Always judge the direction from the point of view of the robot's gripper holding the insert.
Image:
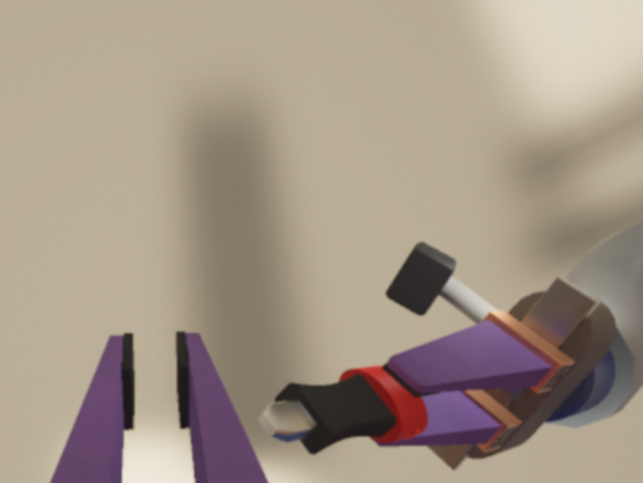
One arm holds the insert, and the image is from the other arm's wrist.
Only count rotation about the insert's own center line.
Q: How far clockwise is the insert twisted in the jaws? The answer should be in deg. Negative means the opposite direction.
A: -10
